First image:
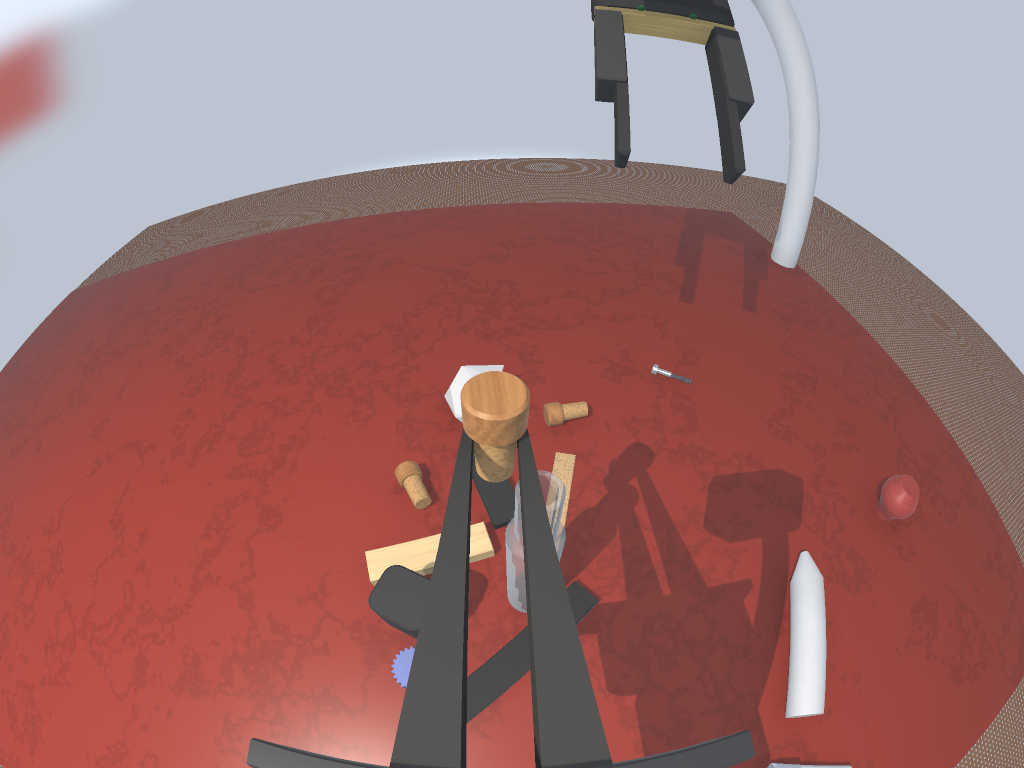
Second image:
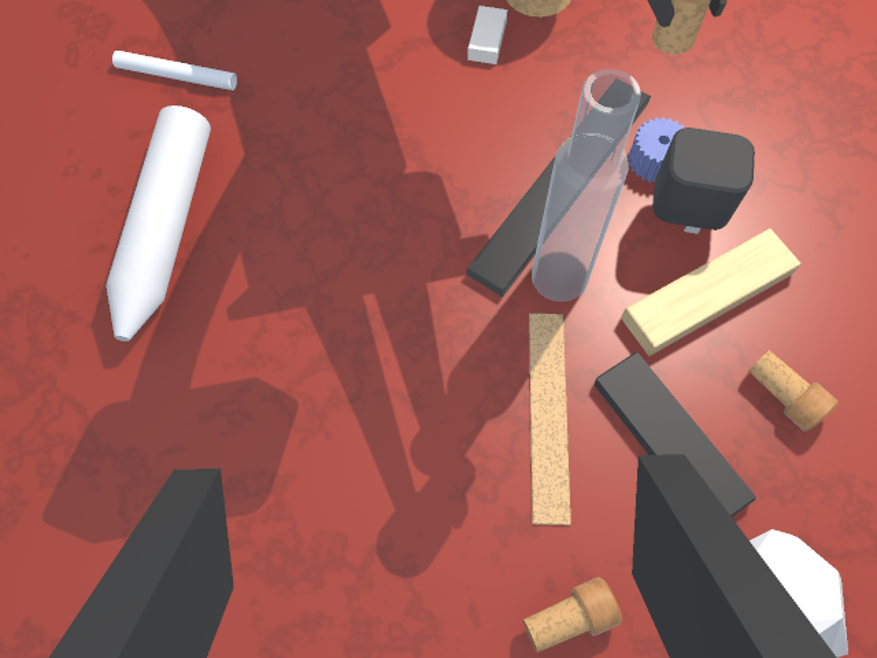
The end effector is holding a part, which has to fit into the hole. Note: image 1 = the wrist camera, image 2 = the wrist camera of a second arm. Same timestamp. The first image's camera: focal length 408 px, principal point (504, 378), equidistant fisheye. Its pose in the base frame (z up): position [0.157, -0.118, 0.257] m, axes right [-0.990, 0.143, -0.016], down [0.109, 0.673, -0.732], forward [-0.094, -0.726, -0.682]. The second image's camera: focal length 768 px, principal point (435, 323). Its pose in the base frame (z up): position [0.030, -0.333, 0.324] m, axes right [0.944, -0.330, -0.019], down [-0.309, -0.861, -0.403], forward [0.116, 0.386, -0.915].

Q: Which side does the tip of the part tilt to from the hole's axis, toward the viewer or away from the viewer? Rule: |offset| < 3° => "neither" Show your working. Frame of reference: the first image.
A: If it were straight, the part would be seen about 35° from end-on
It's seen about 35° from end-on
Its rear end leans 35 - 35 = 0°
So: neither

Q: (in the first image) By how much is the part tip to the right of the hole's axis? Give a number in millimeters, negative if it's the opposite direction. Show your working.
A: Tip at (495, 466), hole at (540, 490)
Gap along the axis ≈ 17.9 mm
Pushed straight in, it lands at (496, 494)
Its miss has a component of 43.8 px to the left
Scale that way ≈ 2.77 px/mm
Offset = 43.8 / 2.77 = 15.8 mm
So: -15.8

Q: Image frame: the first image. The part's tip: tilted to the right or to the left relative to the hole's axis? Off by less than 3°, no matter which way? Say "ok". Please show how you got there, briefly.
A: Tip at (495, 466)
30 mm back along its center line: (495, 402)
If it were straight, that would be at (491, 403)
The difference has a component of 3.9 px to the right
At about 3.67 px/mm, that's 3.9 / 3.67 = 1.1 mm
Its rear end leans asin(1.1 / 30) = 2° that way, so its tip points to the left
So: ok

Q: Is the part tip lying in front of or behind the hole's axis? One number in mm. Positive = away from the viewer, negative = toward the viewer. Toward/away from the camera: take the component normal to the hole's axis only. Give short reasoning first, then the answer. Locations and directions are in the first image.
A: The first image: tip at (495, 466), hole at (540, 490)
The second image: tip at (673, 38), hole at (611, 90)
Let g be the gap along the axis, d the offset away from the first image's camera, and s the offset to the right in the first image
s ≈ -15.8 mm
In the first image it looks 6.3 mm out along the axis: 0.52 g + 0.85 d + 0.09 s = 6.3
In the second image it looks 18.4 mm out along the axis: 0.67 g - 0.67 d - 0.33 s = 18.4
Solving: g = 17.8 mm, d = -1.8 mm
So: -1.8

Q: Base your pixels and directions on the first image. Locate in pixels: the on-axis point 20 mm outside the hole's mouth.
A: (543, 458)

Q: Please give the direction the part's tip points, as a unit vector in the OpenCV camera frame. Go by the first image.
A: [-0.02, 0.73, 0.68]

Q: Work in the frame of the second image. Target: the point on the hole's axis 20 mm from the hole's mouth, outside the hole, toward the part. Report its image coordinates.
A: (624, 44)

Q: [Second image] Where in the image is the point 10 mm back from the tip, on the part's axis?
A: (681, 12)

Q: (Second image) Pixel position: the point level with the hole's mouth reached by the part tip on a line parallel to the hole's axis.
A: (658, 79)

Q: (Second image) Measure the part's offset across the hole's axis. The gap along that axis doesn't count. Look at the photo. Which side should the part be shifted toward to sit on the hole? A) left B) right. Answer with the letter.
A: A

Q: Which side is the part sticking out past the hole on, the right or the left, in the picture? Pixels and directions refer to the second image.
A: right
